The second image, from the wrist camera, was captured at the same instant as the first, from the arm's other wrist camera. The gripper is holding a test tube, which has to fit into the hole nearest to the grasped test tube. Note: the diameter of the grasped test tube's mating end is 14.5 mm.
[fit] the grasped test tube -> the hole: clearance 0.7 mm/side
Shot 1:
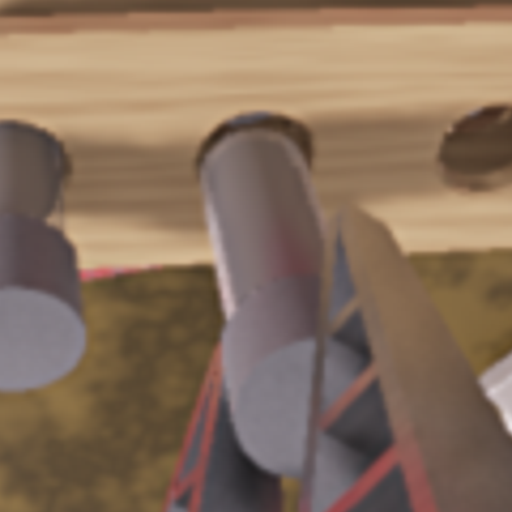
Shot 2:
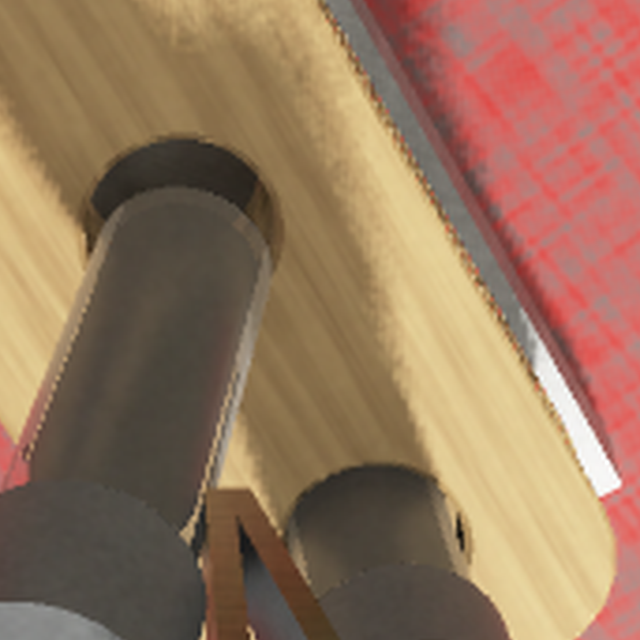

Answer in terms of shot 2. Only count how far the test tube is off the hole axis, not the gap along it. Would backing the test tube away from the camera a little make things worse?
Yes
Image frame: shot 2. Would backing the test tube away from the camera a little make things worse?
Yes
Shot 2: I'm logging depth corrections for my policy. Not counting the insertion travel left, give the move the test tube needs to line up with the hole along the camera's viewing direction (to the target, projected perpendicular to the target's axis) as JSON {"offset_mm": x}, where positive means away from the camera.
{"offset_mm": -1.1}
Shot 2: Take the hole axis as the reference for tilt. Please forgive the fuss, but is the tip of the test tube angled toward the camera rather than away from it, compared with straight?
Yes
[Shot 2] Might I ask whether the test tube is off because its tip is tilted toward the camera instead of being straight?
Yes
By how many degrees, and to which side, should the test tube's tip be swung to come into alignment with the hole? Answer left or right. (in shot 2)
13 degrees, left
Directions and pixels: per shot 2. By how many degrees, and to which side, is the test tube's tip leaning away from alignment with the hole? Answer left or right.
13 degrees, right
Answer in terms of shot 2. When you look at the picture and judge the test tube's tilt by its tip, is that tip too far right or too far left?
The tip is too far right.
